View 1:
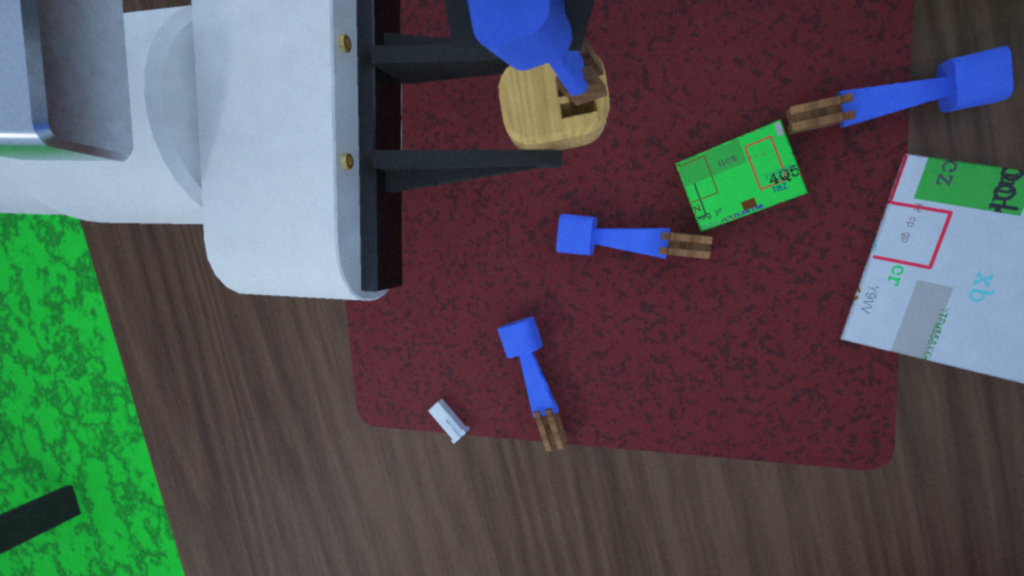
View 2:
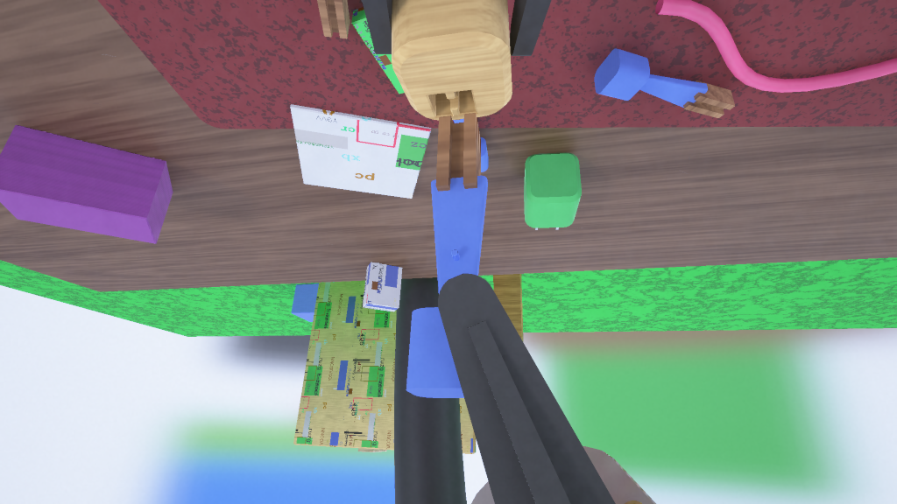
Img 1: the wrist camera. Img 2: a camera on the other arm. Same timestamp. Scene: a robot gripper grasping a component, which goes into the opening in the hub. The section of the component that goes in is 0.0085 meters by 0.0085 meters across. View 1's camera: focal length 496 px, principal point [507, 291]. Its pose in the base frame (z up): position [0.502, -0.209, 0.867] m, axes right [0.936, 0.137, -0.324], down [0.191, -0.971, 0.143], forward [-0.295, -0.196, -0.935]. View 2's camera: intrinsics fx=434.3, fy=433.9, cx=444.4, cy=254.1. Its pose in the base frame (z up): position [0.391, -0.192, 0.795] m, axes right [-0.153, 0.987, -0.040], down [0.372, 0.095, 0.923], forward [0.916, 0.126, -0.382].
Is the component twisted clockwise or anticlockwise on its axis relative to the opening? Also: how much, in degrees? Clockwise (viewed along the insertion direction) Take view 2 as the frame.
anticlockwise, 1.3°

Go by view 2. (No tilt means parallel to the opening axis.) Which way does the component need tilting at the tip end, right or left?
Left

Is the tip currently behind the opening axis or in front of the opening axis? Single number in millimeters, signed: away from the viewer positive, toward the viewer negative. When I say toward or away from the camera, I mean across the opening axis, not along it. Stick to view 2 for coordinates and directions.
3.3

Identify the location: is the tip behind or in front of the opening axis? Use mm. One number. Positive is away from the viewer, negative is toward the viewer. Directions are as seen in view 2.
3.3

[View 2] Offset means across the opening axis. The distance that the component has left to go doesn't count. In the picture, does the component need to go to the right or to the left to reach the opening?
It needs to go to the left.

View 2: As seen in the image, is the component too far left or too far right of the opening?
Too far right

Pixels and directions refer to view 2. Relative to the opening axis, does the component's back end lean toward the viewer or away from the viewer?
toward

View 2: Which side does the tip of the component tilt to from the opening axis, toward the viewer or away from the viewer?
away

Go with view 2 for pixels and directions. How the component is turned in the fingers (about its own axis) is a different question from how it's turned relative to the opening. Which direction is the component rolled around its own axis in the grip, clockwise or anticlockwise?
anticlockwise
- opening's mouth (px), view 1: [576, 96]
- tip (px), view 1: [589, 85]
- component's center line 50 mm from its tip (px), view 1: [527, 12]
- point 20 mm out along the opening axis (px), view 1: [577, 71]
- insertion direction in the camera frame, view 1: [0.13, -0.09, 0.99]
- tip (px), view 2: [460, 127]
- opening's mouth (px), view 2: [452, 104]
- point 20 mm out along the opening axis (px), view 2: [454, 187]
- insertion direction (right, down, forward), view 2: [-0.02, -0.98, 0.19]
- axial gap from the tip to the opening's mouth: 3.9 mm
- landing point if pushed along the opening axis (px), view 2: [460, 111]
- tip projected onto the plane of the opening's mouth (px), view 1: [588, 89]

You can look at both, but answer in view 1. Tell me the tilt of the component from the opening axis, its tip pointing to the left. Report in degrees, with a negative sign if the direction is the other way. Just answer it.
-14.2
